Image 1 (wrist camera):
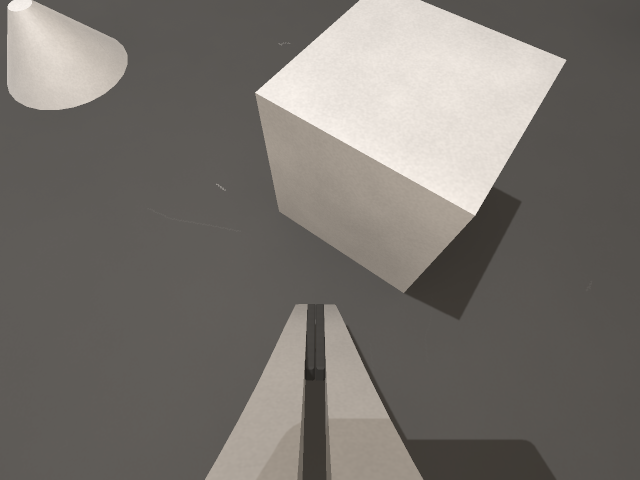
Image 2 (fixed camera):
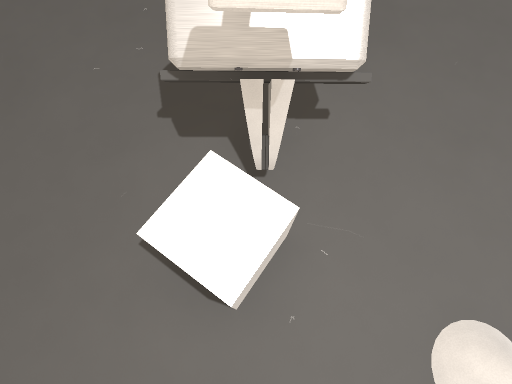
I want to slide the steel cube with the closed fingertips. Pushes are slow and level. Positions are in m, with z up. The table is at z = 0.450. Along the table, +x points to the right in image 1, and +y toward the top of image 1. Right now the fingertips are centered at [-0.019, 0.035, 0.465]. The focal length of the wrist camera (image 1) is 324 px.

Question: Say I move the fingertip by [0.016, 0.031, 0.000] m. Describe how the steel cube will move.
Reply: It slides along with almost no turn.
